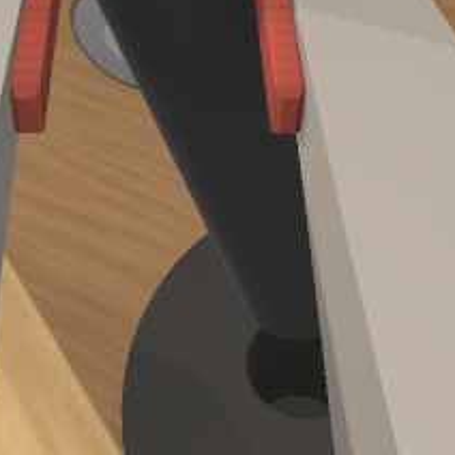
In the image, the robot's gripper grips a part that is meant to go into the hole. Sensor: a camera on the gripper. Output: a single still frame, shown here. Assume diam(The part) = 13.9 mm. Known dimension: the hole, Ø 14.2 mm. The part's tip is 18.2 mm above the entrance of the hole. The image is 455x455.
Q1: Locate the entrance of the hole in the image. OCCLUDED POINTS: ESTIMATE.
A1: x=302, y=364

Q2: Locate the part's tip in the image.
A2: x=305, y=291

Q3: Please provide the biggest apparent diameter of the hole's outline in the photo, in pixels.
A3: 115

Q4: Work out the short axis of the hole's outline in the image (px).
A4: 103

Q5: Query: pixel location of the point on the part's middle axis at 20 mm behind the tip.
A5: x=261, y=183

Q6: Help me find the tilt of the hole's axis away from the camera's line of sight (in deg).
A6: 31

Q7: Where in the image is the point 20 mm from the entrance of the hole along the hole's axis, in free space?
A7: x=305, y=266

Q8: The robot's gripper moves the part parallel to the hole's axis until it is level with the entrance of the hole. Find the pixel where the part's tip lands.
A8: x=303, y=379

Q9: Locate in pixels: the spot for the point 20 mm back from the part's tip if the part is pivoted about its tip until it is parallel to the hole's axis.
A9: x=309, y=173

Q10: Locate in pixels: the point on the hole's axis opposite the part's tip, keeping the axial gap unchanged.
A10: x=305, y=276

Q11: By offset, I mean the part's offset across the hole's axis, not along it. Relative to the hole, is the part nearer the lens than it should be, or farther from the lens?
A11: Nearer

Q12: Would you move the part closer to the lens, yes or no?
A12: No

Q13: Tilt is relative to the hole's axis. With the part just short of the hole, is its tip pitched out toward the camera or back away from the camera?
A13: Back away from the camera

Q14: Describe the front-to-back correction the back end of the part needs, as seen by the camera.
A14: Leaning away from the camera

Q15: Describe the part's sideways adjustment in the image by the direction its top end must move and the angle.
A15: Right, 14°

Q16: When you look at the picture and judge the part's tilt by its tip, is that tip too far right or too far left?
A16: The tip is too far right.

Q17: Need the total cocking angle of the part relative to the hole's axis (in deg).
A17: 14
